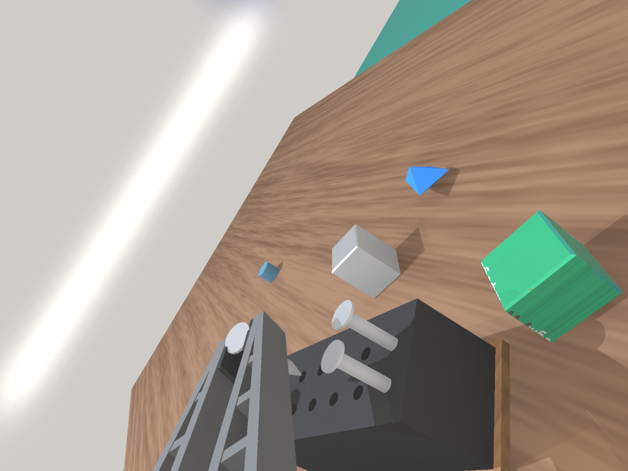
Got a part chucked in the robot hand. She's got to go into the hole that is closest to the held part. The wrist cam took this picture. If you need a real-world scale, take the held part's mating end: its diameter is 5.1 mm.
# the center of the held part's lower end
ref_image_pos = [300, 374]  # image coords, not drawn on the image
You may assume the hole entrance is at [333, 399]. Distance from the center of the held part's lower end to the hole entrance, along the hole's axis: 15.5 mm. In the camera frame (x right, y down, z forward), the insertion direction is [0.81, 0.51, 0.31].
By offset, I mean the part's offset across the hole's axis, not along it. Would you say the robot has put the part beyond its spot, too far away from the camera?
Yes

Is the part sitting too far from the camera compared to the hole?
Yes

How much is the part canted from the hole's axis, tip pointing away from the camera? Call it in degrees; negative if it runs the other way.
19.9

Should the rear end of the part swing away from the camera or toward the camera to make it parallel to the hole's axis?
Away

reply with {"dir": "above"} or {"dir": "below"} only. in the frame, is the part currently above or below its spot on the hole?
{"dir": "above"}

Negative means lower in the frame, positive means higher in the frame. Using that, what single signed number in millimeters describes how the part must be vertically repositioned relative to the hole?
-2.5 mm
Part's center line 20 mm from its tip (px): [266, 354]
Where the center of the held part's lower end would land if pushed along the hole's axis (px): [332, 391]
